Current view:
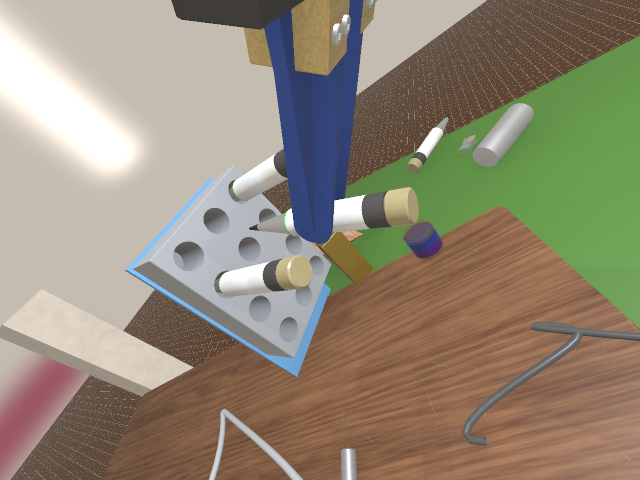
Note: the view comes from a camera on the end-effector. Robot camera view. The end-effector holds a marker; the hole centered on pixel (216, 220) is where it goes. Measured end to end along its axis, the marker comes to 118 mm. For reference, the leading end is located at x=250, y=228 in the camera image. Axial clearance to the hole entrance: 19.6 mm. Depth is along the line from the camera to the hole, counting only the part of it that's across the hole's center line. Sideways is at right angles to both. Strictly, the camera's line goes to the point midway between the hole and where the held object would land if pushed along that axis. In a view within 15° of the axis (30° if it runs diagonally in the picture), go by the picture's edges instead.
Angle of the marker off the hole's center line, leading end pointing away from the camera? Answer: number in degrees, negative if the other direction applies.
-4
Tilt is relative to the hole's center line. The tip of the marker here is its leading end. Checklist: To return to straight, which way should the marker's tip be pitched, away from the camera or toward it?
The tip should be pitched 4° away from the camera.
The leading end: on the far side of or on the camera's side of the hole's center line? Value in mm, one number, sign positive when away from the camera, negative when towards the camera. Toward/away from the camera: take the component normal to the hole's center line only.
+10
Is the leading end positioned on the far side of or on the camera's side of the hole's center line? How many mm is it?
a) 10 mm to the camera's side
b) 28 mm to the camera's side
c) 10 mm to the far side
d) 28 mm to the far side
c
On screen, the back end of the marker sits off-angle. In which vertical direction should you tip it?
Up
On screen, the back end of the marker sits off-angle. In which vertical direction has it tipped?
Down
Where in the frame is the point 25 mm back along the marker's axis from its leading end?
x=274, y=225
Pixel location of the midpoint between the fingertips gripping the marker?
x=319, y=226
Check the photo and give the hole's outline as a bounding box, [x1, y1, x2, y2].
[203, 207, 229, 234]
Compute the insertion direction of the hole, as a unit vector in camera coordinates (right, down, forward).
[-0.71, 0.19, 0.67]
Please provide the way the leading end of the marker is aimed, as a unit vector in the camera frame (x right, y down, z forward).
[-0.81, 0.07, 0.59]
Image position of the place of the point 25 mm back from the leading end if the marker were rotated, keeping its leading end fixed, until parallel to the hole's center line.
x=270, y=220
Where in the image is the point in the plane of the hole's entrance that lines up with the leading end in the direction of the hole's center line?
x=236, y=234
